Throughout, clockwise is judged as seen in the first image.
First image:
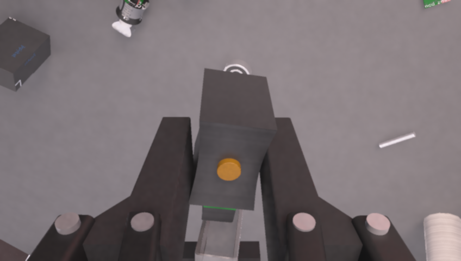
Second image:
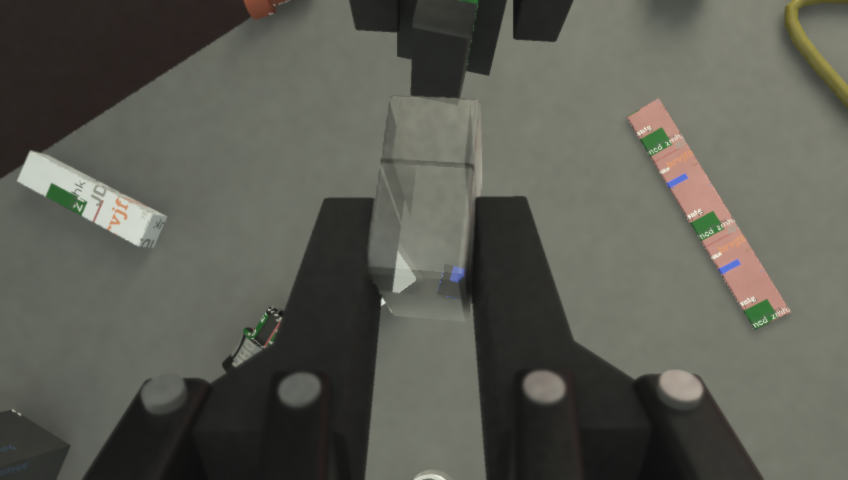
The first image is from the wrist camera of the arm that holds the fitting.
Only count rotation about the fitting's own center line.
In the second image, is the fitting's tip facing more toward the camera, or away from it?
toward
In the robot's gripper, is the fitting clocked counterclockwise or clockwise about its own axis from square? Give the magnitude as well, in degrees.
1° counterclockwise
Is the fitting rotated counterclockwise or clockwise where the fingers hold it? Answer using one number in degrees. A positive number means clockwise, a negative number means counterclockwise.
-1
